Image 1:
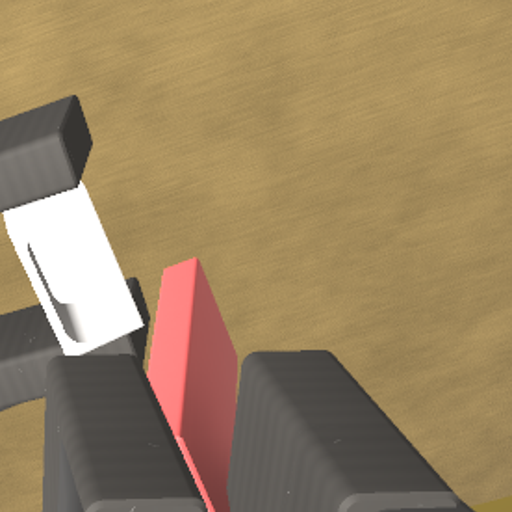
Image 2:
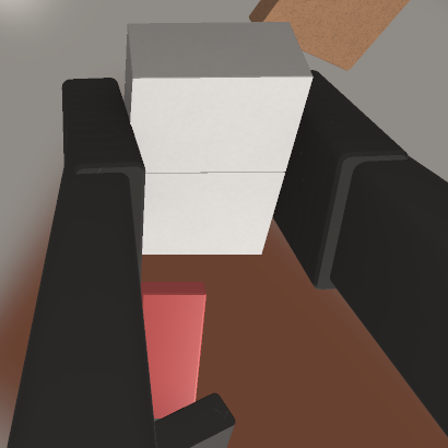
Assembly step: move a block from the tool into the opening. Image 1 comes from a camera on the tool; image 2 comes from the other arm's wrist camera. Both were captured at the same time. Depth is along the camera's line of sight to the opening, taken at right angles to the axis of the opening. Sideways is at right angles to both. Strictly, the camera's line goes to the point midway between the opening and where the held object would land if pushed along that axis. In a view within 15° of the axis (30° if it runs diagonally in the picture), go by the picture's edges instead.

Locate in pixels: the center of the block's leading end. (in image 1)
[201, 314]
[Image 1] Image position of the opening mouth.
[77, 280]
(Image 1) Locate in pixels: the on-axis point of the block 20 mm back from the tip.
[195, 381]
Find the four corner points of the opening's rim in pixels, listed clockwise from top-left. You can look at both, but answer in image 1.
[20, 236], [82, 205], [132, 322], [73, 350]
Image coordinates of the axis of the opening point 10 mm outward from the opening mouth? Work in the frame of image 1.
[84, 298]
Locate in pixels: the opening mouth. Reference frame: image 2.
[187, 225]
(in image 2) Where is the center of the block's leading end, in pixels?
[173, 287]
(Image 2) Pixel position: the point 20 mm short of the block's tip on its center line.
[169, 342]
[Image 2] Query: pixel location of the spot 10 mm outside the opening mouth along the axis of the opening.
[182, 255]
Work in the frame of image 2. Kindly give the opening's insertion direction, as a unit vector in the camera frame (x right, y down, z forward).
[-0.02, -0.73, -0.68]
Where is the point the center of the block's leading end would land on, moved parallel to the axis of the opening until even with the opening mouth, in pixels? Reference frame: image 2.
[189, 175]
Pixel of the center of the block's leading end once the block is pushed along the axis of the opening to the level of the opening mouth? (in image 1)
[148, 233]
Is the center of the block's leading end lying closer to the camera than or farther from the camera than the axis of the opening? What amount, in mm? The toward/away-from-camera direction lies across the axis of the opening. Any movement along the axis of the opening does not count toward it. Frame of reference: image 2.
14.9 mm farther
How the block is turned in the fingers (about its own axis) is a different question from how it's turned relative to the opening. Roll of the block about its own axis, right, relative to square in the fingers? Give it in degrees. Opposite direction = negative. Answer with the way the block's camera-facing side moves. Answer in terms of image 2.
-27
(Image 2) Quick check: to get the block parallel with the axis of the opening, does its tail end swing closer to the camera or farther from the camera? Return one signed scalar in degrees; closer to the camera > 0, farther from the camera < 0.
-15
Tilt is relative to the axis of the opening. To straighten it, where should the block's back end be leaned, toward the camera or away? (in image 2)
It should be leaned away from the camera.
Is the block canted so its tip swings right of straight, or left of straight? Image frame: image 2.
Left
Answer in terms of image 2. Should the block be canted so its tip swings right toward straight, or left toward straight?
Right
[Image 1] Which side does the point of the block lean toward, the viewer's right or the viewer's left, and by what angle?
The viewer's right, 15°
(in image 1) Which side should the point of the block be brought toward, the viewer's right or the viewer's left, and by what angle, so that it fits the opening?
The viewer's left, 15°
